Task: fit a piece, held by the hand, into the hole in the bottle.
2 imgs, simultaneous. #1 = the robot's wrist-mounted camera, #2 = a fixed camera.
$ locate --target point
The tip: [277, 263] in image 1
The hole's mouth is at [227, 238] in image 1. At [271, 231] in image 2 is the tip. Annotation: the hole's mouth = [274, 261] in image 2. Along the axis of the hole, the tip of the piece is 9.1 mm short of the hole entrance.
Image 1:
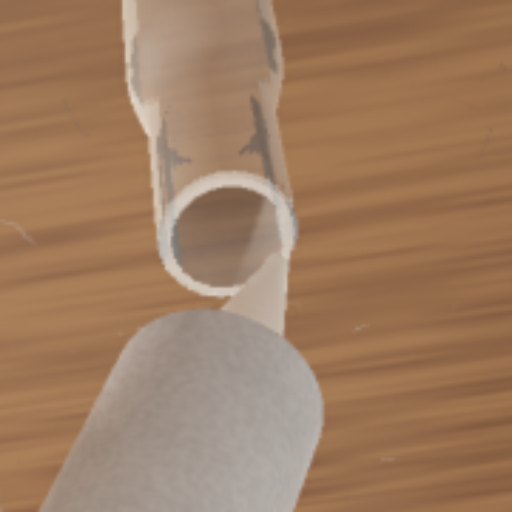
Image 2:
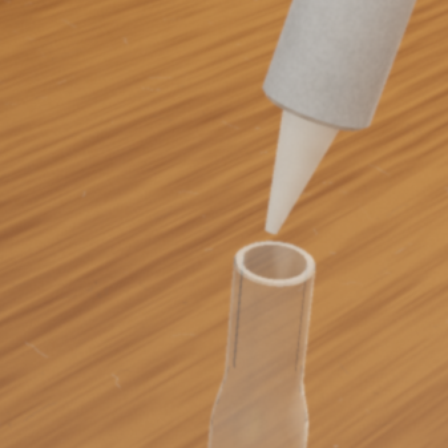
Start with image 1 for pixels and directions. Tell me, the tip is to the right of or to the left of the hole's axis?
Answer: Right

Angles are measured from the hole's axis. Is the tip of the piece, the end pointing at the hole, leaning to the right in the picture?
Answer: Yes

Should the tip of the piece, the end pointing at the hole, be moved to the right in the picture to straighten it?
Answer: No

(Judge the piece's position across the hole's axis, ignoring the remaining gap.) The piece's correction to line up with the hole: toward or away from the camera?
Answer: Away
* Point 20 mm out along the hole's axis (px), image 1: [243, 353]
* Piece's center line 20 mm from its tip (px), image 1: [226, 381]
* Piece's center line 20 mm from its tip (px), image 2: [309, 123]
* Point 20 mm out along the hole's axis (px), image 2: [284, 162]
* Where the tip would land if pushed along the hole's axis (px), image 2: [266, 275]
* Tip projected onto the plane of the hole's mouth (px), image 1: [269, 213]

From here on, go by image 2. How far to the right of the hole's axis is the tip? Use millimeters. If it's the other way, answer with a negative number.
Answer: -1

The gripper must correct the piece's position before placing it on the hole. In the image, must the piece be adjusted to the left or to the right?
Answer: To the right

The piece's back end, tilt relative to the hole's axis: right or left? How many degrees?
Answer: 13.7° right
